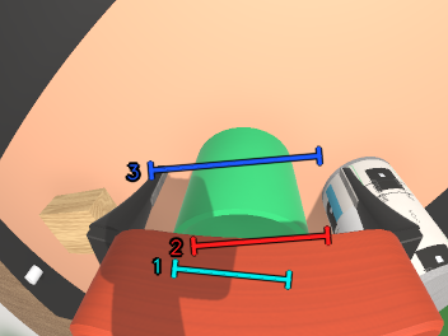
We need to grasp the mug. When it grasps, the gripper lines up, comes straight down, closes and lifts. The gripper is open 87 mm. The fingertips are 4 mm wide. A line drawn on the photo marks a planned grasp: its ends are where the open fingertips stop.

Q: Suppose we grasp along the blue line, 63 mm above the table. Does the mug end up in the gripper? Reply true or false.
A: false
